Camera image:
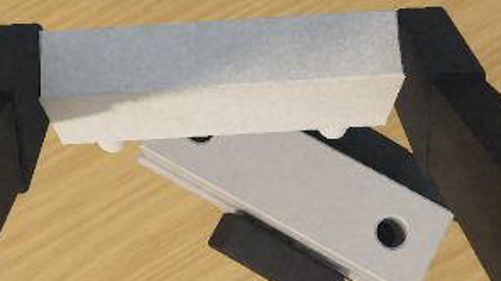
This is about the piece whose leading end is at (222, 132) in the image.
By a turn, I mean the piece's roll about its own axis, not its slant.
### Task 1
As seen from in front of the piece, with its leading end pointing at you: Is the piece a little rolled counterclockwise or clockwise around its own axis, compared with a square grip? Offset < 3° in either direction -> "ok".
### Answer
ok
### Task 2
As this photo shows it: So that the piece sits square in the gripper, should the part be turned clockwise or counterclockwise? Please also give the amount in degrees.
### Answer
Clockwise, 1°
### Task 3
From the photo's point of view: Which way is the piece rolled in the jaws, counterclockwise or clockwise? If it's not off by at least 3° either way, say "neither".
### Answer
neither
